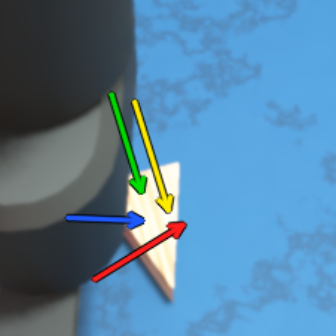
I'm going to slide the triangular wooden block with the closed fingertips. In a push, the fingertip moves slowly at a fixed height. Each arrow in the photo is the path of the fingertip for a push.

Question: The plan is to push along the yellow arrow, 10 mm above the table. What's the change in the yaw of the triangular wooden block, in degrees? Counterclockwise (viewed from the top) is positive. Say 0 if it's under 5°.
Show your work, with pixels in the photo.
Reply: The push goes from [134, 101] to [168, 209].
In the photo, it goes mostly down.
The center of mass is at [149, 219].
The push's line passes right of the center of mass.
Pushing down, right of the center of mass, turns it clockwise.
Answer: -31
